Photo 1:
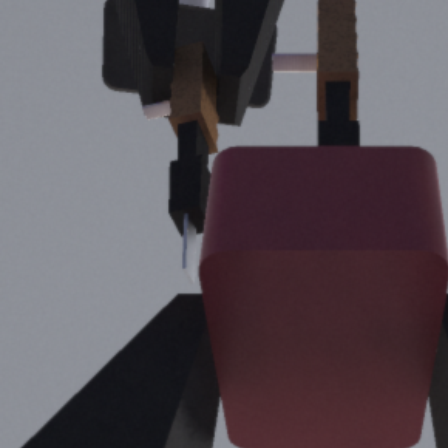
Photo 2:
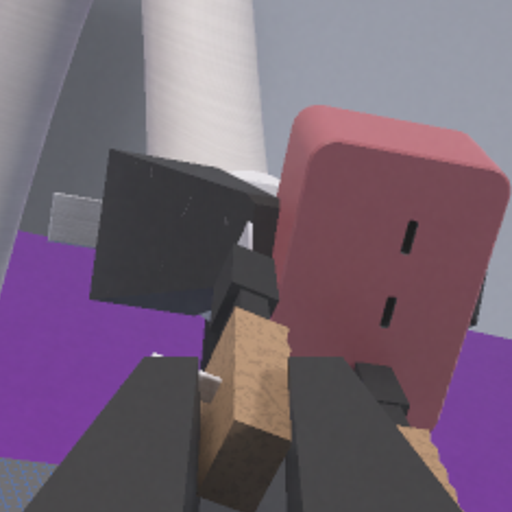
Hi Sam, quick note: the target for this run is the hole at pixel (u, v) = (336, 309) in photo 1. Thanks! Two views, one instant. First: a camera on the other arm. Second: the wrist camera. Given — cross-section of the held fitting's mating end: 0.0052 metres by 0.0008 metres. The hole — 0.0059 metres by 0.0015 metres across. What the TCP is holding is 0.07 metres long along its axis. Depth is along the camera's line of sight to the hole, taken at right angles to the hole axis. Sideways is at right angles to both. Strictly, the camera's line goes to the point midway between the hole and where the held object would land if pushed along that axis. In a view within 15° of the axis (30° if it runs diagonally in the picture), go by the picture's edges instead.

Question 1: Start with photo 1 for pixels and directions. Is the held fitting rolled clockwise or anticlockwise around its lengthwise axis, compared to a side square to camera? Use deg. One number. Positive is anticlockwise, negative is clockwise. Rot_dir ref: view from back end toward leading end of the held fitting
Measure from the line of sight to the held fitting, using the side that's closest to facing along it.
-22
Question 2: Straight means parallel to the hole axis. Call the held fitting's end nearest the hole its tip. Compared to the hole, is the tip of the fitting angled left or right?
Right.
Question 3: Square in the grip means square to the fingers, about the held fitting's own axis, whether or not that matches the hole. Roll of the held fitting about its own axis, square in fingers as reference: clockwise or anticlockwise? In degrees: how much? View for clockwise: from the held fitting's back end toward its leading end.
24° clockwise
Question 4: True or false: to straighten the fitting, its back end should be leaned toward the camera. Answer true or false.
false
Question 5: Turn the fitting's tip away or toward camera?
toward
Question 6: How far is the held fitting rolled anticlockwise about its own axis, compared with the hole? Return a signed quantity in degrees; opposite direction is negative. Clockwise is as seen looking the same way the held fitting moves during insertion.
-12
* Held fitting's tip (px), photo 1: (188, 276)
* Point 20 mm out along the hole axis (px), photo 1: (336, 237)
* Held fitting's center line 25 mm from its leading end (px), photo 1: (191, 188)
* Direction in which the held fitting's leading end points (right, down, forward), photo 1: [0.07, 0.82, -0.57]
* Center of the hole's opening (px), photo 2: (409, 237)
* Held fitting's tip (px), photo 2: (244, 235)
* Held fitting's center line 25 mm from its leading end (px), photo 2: (244, 300)
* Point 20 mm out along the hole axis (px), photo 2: (435, 281)
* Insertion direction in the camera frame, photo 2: [-0.08, -0.50, 0.87]
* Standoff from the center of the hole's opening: 6.5 mm
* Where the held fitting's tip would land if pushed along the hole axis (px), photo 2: (241, 222)
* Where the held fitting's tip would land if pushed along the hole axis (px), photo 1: (184, 301)
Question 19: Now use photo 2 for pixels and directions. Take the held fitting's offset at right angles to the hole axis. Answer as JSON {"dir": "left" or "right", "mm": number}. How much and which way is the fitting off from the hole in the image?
{"dir": "left", "mm": 25.6}
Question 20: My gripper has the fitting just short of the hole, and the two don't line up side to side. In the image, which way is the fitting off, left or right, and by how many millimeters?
Left, 25.6 mm
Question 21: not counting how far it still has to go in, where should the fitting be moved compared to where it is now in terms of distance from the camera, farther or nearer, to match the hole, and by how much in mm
farther, 14.7 mm
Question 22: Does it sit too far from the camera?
No.
